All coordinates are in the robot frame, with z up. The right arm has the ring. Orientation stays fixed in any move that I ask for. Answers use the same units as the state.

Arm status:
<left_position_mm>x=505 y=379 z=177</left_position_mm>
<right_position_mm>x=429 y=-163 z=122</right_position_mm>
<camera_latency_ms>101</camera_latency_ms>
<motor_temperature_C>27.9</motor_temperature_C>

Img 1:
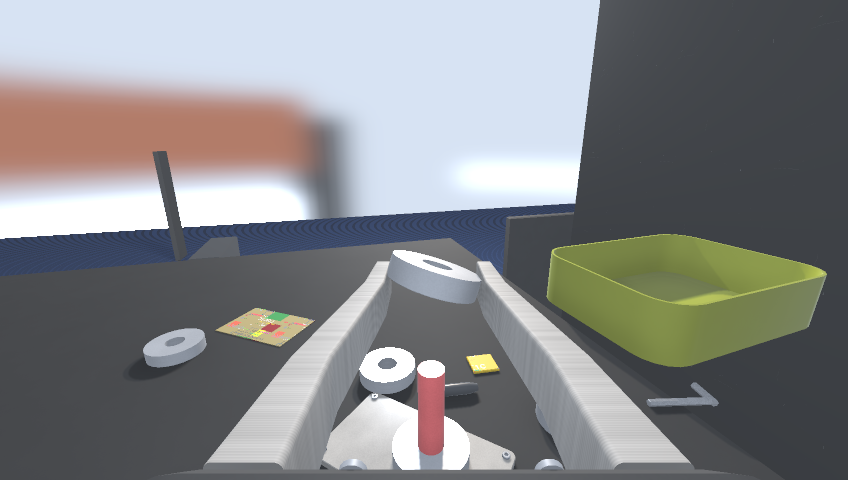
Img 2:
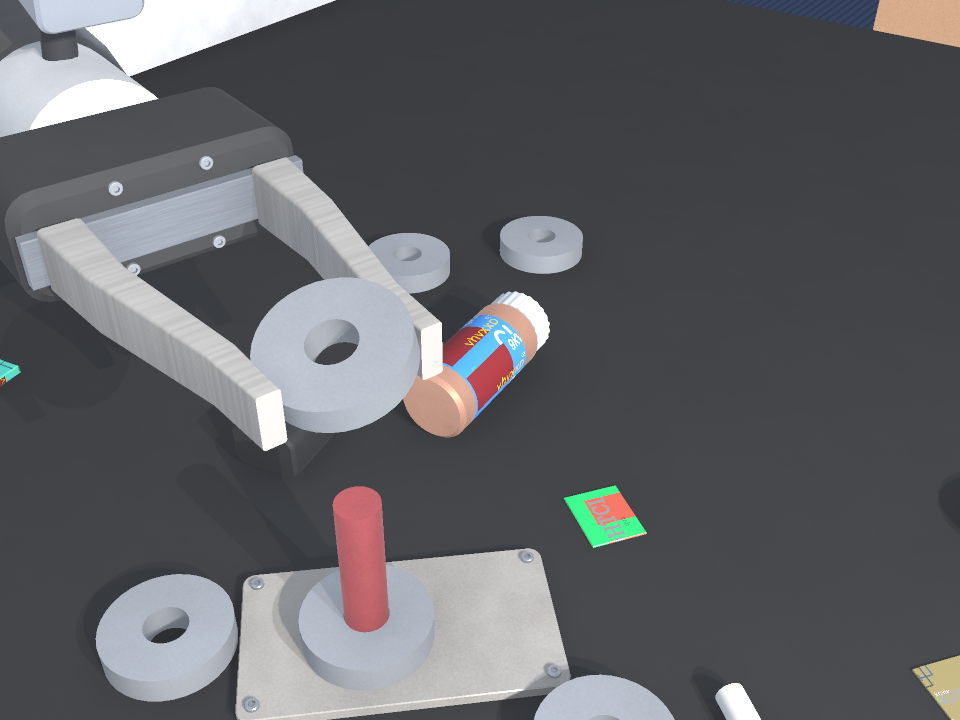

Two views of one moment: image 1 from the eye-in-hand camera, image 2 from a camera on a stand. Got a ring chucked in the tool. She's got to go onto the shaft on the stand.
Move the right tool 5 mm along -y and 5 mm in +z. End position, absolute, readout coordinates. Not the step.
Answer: x=429 y=-168 z=127
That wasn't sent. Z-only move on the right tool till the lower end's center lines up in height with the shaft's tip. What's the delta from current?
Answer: x=0 y=0 z=-53
